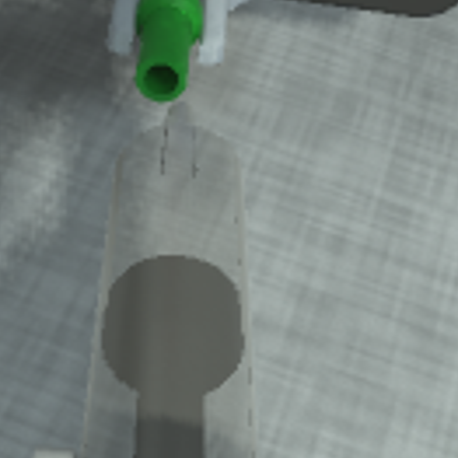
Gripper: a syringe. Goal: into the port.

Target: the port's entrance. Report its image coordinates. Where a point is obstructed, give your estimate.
(161, 79)
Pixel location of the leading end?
(180, 113)
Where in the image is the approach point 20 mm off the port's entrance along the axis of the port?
(152, 151)
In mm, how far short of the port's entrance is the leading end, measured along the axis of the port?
6.6 mm
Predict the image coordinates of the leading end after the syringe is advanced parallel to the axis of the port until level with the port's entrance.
(182, 91)
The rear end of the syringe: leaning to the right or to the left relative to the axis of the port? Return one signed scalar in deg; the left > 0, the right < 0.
-2
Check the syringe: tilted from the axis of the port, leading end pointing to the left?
yes
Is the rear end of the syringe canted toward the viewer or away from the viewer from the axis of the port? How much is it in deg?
toward, 3°
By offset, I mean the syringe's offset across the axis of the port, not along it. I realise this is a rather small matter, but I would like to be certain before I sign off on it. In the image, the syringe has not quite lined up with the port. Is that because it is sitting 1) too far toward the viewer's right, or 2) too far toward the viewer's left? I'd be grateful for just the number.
1
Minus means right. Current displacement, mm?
-3.3 mm
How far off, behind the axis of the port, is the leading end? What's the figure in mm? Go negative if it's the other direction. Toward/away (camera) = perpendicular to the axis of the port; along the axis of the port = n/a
+1.5
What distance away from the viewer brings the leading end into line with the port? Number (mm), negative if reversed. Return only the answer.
-1.5
